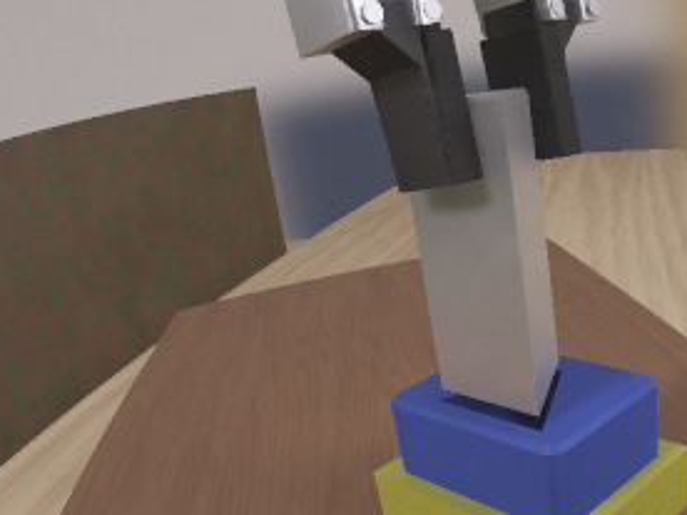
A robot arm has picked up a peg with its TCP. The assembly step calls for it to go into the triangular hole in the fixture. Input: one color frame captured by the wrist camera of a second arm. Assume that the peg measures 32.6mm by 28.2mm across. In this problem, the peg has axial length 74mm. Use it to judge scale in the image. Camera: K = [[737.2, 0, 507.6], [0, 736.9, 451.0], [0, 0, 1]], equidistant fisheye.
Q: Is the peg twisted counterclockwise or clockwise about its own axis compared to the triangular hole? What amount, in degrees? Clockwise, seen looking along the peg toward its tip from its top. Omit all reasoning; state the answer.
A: 0°

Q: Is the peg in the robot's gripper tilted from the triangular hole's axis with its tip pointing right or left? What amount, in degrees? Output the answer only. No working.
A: 0°
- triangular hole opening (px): [513, 398]
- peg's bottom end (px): [513, 391]
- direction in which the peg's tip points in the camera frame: [0.12, 0.86, 0.49]
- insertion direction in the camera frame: [0.11, 0.87, 0.49]
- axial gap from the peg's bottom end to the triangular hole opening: 1.9 mm
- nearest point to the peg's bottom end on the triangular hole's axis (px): [512, 391]
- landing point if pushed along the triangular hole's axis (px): [514, 397]
